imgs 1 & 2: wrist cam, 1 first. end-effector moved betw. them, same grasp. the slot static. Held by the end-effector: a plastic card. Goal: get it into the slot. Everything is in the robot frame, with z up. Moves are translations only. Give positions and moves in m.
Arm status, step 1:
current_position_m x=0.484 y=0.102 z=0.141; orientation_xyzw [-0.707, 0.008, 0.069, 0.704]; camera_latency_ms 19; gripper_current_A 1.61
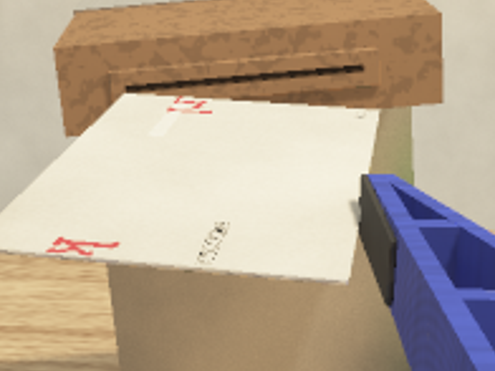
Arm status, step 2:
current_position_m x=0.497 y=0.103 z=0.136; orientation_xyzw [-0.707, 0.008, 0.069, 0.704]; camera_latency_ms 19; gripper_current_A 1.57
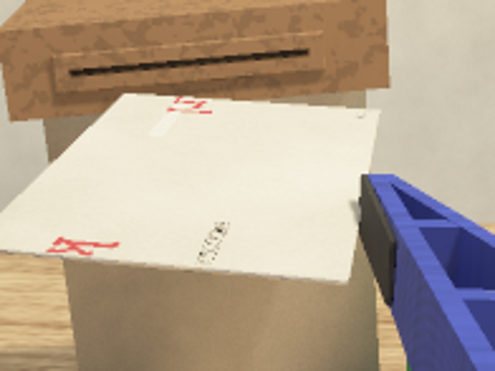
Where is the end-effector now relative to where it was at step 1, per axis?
x=0.013 y=0.001 z=-0.005
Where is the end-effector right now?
x=0.497 y=0.103 z=0.136
